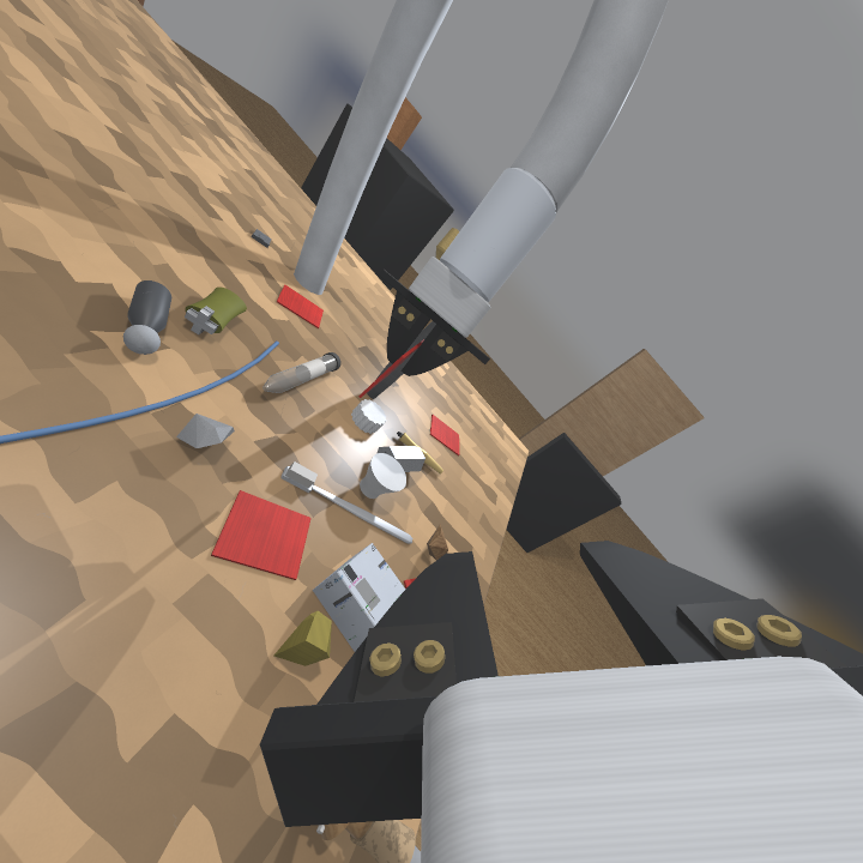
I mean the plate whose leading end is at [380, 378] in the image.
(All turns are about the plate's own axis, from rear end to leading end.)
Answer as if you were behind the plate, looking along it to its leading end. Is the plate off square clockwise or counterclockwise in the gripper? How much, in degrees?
Counterclockwise, 10.6°
